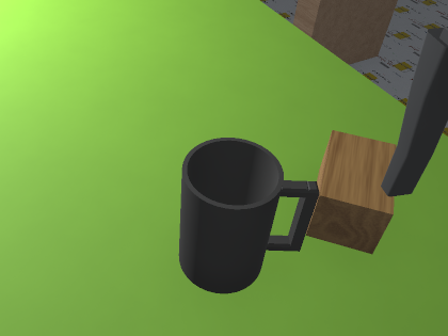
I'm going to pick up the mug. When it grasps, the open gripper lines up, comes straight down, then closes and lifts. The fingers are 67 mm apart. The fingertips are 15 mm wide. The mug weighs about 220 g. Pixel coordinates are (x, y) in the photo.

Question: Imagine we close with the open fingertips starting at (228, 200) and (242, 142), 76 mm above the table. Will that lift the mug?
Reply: Yes
